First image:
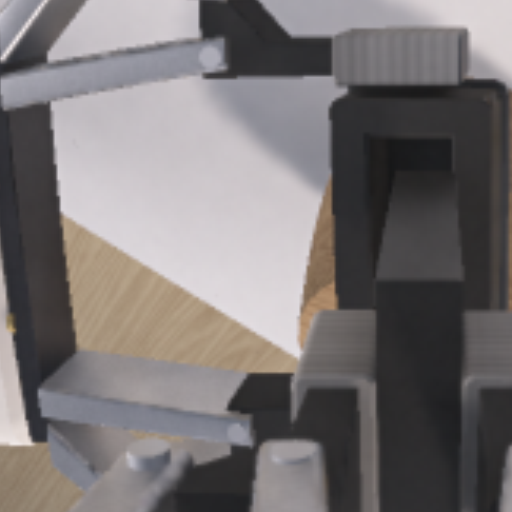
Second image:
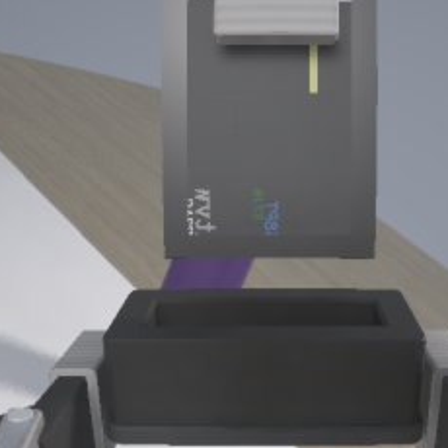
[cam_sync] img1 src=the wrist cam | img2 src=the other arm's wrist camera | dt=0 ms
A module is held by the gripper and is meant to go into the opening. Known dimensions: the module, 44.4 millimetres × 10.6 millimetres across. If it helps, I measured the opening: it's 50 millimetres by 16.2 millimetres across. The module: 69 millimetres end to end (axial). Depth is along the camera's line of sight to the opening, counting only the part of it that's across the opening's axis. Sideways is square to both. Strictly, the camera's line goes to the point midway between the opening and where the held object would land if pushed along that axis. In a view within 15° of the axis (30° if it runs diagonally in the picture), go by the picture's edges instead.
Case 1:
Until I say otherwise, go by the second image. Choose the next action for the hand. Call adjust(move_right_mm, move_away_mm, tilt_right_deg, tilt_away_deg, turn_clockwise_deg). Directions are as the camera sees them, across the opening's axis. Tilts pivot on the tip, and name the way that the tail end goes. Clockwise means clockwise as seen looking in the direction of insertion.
adjust(-1.2, -4.5, 0, -9, -1)
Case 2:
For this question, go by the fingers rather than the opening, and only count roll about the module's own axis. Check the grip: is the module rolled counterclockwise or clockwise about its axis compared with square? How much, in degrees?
0°
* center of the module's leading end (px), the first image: (424,286)
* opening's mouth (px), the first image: (411,263)
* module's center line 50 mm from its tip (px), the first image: (420,390)
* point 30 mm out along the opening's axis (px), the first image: (380,311)
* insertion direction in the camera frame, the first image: [0.15, -0.38, 0.91]
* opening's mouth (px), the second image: (264,310)
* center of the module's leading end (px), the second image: (269,255)
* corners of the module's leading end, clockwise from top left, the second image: (164,258), (172,253), (368,253), (374,259)
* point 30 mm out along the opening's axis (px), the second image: (264,173)
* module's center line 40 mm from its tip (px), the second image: (269,72)
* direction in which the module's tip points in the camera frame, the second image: [0.00, 0.96, 0.29]
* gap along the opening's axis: 11 mm
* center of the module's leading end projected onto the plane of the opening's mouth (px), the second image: (269,303)
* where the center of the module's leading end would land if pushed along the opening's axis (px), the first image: (433,269)
